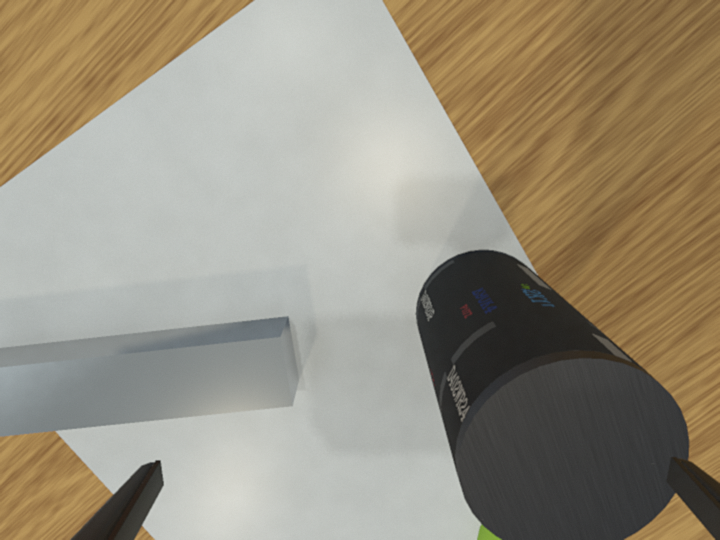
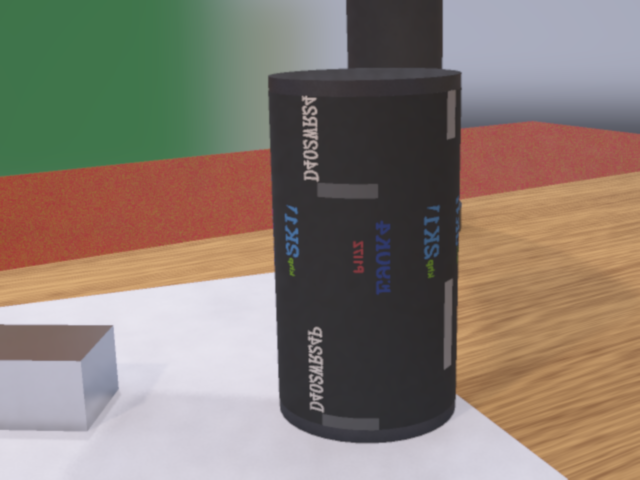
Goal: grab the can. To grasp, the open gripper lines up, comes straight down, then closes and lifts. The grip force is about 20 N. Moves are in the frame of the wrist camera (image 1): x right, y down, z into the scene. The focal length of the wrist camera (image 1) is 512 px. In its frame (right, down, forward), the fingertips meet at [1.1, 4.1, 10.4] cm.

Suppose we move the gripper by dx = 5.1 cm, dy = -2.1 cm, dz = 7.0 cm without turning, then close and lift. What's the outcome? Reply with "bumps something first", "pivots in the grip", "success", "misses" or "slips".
slips
